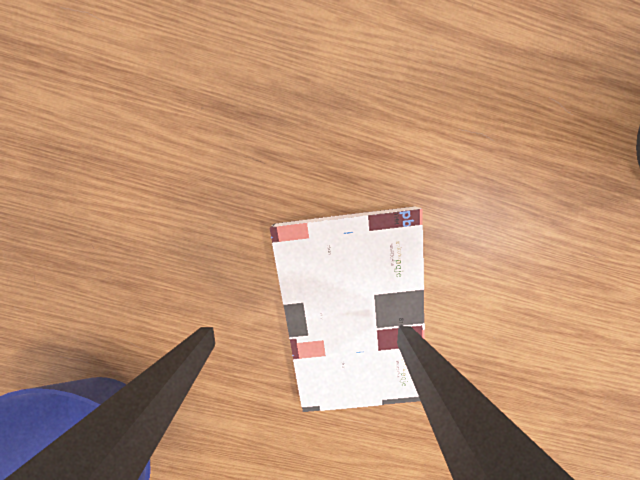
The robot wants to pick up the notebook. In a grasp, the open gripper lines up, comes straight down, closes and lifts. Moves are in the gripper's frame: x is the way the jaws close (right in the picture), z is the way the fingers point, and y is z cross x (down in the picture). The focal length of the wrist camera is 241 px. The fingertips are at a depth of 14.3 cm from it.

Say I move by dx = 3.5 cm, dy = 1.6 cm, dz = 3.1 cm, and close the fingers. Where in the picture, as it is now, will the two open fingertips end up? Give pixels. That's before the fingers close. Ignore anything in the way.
(282, 326) and (431, 326)

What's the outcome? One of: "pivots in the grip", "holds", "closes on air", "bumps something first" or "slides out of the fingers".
holds

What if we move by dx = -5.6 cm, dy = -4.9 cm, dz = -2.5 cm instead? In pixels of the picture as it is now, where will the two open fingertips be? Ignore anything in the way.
(51, 275) and (295, 273)
